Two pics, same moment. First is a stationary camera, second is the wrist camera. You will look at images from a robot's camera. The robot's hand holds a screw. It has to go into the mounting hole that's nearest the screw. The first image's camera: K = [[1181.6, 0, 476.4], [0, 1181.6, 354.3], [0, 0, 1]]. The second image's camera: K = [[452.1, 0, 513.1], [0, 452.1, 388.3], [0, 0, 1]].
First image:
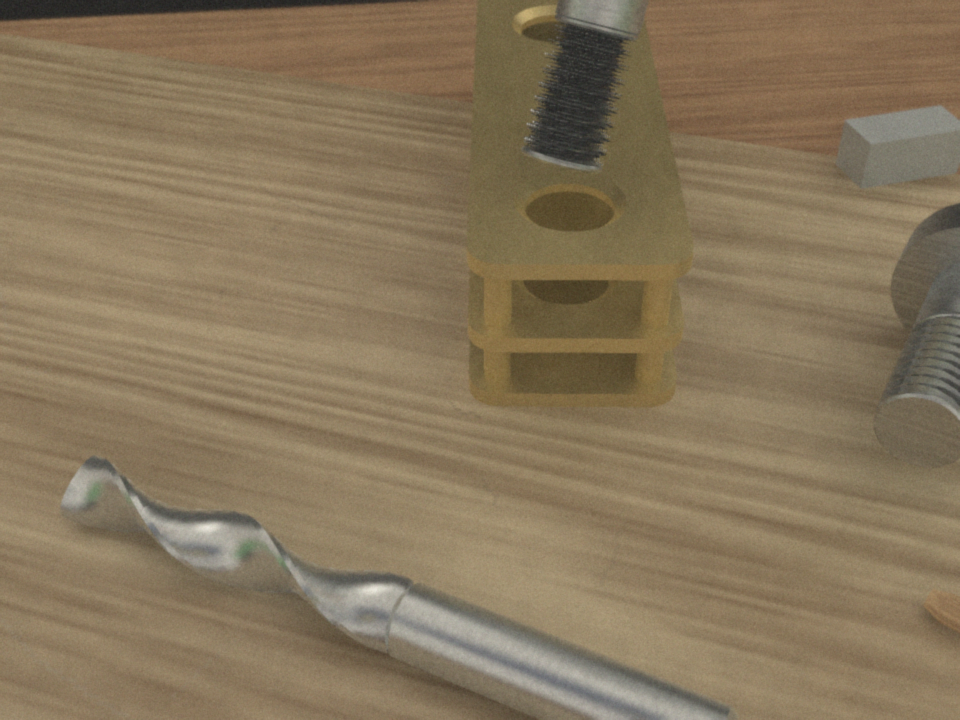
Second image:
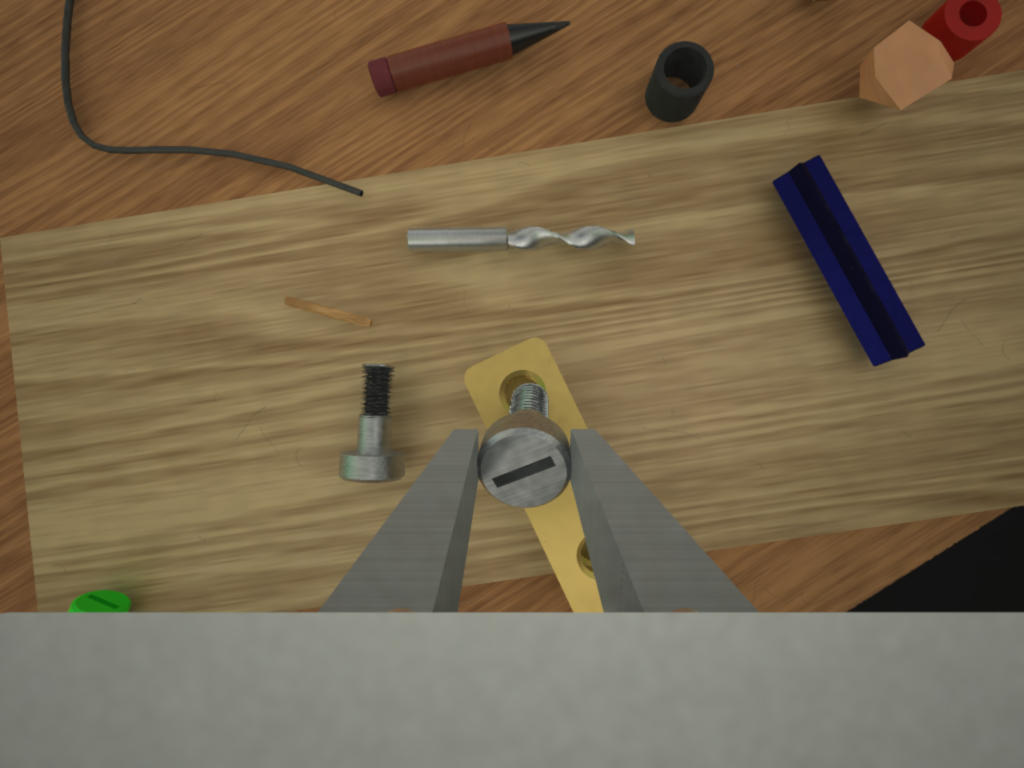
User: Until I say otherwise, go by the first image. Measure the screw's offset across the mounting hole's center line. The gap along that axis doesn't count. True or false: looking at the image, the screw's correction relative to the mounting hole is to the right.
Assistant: True
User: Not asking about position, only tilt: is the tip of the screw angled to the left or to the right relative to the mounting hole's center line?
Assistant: Left
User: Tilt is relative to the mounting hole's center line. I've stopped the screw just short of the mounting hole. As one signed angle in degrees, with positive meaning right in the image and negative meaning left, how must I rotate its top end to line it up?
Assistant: -12°
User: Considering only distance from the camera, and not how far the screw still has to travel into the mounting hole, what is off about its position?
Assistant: It is too far from the camera
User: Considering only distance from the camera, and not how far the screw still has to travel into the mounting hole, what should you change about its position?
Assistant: Move it closer to the camera
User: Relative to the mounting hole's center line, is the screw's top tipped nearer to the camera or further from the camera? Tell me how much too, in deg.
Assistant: Further, 24°
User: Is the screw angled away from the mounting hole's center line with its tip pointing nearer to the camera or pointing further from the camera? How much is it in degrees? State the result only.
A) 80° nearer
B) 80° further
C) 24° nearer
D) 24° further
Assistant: C
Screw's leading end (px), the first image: (560, 162)
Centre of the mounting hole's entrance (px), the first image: (570, 200)
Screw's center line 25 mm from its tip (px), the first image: (596, 25)
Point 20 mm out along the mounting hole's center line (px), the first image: (575, 102)
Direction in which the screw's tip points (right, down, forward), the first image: [-0.24, 0.93, 0.28]
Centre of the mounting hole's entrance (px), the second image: (522, 393)
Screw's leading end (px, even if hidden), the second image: (530, 399)
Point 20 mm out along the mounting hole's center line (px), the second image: (522, 391)
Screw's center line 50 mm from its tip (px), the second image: (524, 464)
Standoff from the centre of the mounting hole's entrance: 6 mm
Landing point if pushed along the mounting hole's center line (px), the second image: (530, 399)
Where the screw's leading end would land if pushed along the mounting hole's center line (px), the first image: (559, 189)
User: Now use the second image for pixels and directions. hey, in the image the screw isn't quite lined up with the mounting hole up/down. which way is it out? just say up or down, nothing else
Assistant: down
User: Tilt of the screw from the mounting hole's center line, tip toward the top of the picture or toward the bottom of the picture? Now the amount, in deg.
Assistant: Up, 26°
